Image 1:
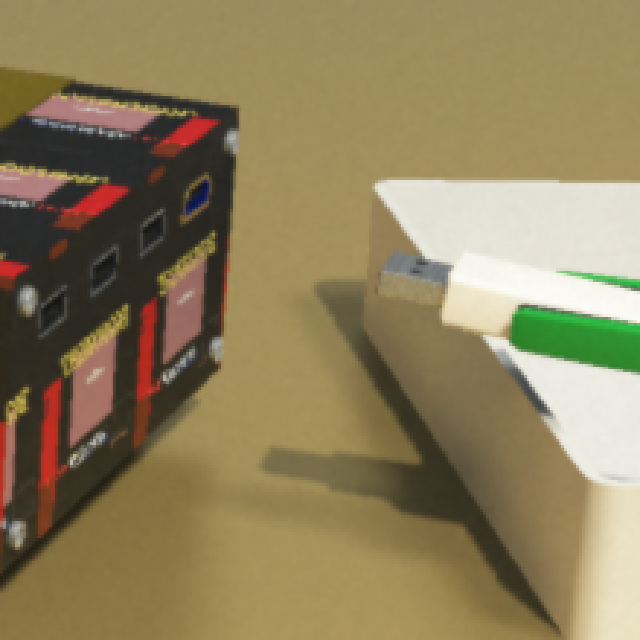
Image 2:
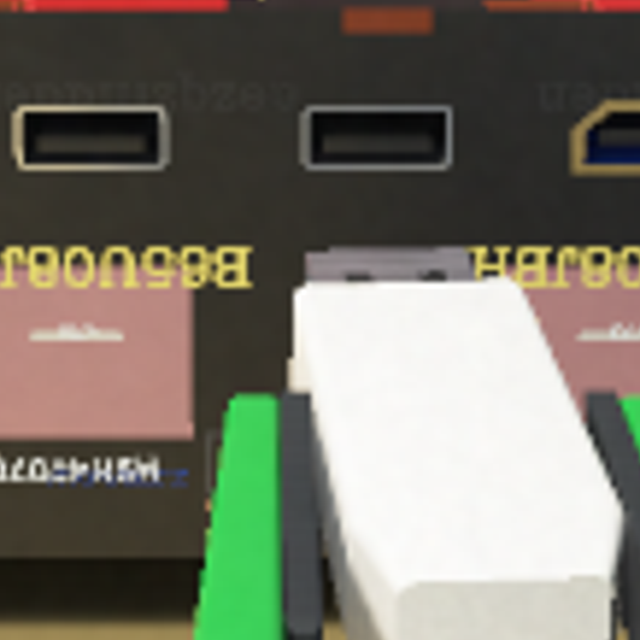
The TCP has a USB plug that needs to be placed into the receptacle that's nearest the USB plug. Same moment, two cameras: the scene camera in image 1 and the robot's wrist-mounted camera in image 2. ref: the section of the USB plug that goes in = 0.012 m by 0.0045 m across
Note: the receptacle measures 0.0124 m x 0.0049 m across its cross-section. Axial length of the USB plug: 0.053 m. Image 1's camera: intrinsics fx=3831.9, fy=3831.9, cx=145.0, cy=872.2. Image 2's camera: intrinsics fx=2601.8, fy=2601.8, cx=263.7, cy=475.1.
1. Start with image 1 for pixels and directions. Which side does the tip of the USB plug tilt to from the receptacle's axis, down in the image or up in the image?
up

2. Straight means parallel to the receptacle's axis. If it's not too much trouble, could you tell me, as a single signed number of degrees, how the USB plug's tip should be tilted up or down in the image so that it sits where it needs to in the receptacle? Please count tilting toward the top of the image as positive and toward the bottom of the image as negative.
-3.9°

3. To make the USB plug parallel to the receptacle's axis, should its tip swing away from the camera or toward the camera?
away

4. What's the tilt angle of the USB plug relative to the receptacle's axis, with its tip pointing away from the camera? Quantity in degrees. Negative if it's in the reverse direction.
-6.3

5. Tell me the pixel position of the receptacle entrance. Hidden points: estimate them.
(151, 232)

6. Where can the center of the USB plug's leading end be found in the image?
(384, 271)

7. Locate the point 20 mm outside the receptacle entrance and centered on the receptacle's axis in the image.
(257, 249)

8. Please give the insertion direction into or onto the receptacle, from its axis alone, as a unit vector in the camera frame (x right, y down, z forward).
[-0.94, -0.20, 0.27]

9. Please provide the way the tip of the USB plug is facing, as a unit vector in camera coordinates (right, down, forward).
[-0.96, -0.25, 0.15]

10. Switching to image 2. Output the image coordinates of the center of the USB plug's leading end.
(384, 276)

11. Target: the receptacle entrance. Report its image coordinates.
(377, 137)

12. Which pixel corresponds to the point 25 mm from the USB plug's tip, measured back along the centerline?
(432, 421)

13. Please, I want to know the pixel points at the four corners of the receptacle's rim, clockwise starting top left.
(308, 110), (447, 110), (446, 164), (307, 164)

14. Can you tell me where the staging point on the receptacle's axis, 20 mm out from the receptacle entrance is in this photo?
(387, 194)

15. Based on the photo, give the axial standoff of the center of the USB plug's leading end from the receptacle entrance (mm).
44 mm

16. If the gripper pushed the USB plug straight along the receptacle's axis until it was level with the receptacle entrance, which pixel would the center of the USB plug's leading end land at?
(363, 137)

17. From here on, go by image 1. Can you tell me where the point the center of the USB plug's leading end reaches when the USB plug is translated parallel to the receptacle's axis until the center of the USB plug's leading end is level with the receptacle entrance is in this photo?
(149, 234)

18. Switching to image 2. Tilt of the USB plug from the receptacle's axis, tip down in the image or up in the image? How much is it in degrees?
up, 5.6°

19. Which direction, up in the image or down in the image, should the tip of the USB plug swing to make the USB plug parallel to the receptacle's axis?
down
